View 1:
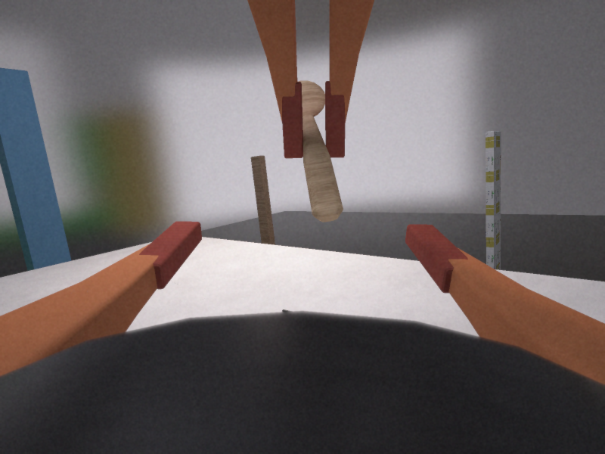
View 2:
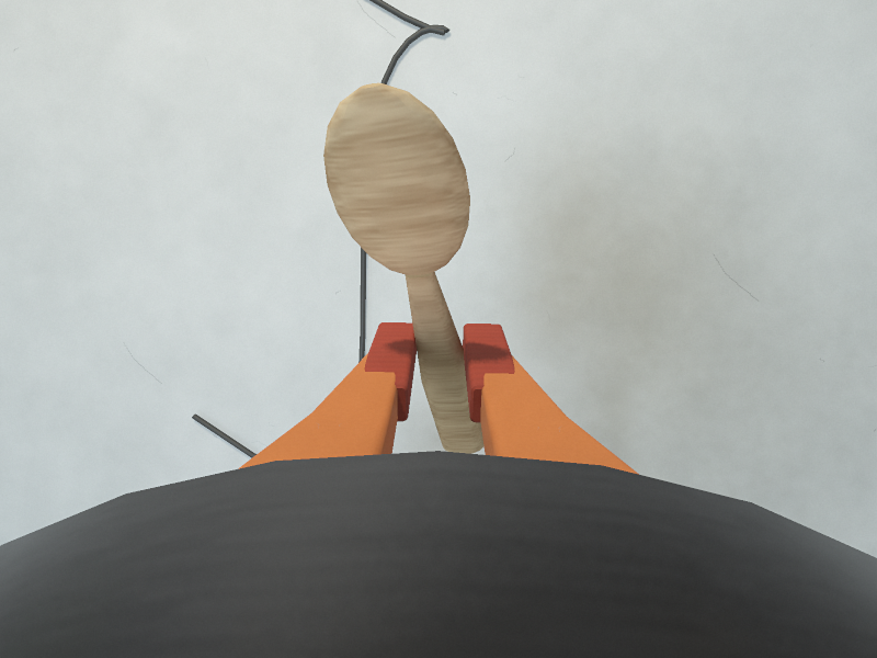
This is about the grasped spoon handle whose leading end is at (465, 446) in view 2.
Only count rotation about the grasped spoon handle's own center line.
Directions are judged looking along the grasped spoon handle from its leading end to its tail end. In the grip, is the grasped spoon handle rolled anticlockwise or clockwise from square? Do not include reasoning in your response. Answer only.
anticlockwise

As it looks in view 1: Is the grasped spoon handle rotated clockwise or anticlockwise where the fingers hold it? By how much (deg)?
anticlockwise, 4 degrees
